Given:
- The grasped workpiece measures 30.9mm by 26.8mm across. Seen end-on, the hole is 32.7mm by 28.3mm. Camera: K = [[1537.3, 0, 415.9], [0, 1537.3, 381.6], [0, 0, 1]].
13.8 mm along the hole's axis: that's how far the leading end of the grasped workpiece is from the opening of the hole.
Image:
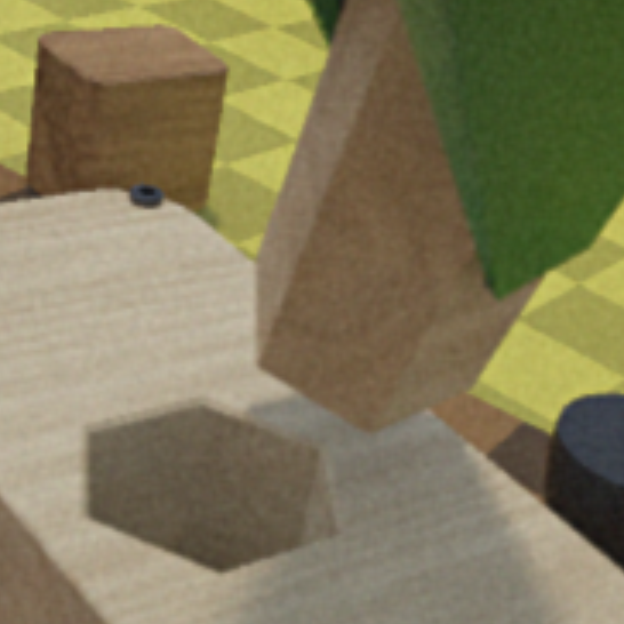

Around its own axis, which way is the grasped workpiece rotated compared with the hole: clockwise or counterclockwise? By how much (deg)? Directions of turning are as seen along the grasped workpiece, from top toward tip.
0 deg

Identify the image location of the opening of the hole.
(211, 477)

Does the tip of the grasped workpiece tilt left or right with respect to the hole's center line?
Left

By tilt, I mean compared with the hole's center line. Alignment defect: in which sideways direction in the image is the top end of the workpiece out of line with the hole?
Right

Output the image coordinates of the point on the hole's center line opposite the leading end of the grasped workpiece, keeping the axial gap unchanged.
(229, 379)

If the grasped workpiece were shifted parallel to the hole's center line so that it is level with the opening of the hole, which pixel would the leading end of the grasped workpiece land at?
(341, 417)

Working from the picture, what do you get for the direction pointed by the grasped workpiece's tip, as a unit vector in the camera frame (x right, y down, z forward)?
[-0.28, 0.48, 0.83]

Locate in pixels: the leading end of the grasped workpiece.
(363, 325)

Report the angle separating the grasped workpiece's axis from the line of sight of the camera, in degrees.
35

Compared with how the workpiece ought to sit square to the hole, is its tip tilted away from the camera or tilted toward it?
Away from the camera

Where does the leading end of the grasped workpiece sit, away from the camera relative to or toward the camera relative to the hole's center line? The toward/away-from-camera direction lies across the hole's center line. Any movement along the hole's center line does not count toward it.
Away

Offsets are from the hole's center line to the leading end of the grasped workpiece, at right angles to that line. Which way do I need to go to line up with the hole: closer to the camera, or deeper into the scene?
Closer to the camera.
